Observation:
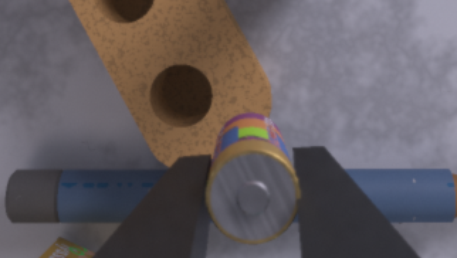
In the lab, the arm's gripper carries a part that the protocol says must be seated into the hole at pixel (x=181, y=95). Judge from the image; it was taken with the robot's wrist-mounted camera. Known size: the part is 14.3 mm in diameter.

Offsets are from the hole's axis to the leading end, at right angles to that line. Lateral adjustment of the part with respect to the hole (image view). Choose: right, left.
Left
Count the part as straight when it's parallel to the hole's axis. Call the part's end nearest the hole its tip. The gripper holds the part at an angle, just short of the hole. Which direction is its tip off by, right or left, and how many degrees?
Left, 1.9 degrees
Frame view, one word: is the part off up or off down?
down
